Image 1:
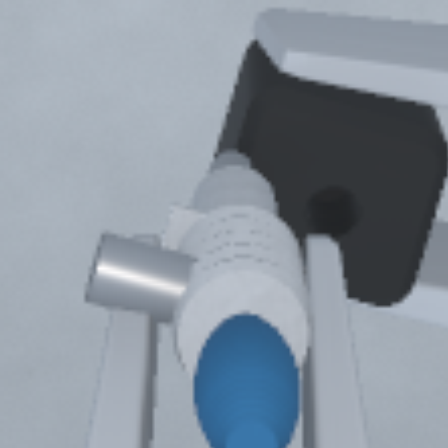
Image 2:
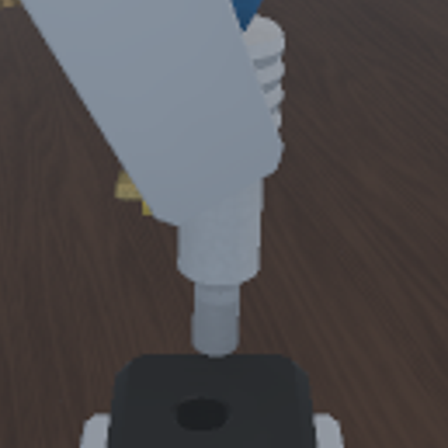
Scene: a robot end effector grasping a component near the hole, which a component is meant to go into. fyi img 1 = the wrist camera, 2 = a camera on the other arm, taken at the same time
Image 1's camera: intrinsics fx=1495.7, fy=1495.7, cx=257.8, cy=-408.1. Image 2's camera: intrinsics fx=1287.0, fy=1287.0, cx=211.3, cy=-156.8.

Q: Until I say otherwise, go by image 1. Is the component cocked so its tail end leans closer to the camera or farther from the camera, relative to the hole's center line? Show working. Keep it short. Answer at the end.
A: If it were straight, the component would be seen about 23° from end-on
It's seen about 21° from end-on
Its tail end leans 23 - 21 = 2° closer to the camera, so its leading end points farther from the camera
=> closer
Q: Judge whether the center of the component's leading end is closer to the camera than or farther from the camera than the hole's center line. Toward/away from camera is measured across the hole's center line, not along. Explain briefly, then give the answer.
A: Image 1: leading end at (230, 173), hole at (332, 213)
Image 2: leading end at (214, 343), hole at (201, 412)
Let g be the gap along the axis, d the offset away from image 1's camera, and s the offset to the right in image 1
s ≈ -8.4 mm
In image 1 it looks -4.5 mm out along the axis: 0.42 g + 0.91 d + 0.07 s = -4.5
In image 2 it looks 5.3 mm out along the axis: 0.84 g - 0.2 d - 0.51 s = 5.3
Solving: g = 0.2 mm, d = -4.4 mm
=> closer
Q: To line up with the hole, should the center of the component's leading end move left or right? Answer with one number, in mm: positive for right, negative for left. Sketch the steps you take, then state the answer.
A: Leading end at (230, 173), hole at (332, 213)
Gap along the axis ≈ 0.2 mm
Pushed straight in, it lands at (230, 171)
Its miss has a component of 97.9 px left
Scale that way ≈ 11.67 px/mm
Offset = 97.9 / 11.67 = 8.4 mm
=> 8.4
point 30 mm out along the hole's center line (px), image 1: (365, 416)
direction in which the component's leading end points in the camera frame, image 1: [-0.05, 0.00, 1.00]
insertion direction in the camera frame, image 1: [-0.02, -0.03, 1.00]
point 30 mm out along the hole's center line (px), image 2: (200, 44)
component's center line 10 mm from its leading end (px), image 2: (219, 235)
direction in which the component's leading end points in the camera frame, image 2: [-0.04, 0.98, 0.18]
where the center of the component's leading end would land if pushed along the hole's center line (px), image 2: (214, 346)
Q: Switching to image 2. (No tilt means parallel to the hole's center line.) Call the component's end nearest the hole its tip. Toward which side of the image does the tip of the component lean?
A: Left
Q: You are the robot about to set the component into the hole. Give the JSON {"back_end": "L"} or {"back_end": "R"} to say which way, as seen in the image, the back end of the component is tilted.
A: {"back_end": "R"}
